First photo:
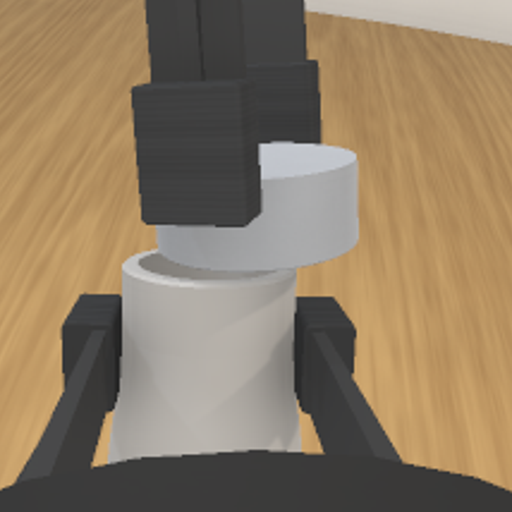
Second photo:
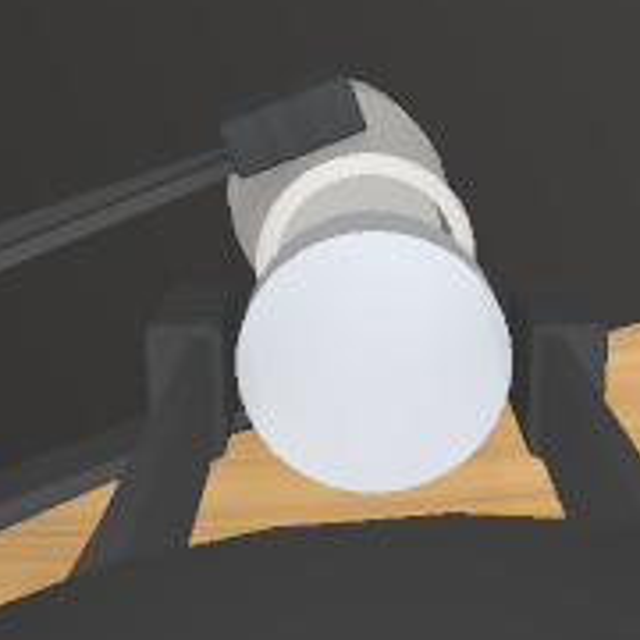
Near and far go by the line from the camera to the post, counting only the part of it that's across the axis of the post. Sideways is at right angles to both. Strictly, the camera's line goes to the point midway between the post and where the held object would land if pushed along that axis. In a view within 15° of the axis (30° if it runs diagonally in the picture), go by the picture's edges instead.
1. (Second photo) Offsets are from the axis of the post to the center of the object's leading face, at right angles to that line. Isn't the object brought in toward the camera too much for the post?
No
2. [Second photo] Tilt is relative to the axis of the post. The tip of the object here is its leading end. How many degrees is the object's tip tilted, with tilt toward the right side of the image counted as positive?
4.7°
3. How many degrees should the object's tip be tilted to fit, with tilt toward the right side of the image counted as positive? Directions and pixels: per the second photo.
-4.7°
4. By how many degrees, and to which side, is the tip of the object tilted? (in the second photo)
4.7° to the right
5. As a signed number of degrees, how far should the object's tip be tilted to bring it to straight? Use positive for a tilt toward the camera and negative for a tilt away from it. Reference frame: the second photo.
+5.0°
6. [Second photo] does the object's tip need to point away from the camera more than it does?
no
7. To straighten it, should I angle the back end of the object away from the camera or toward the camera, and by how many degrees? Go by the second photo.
Away from the camera, 5.0 degrees
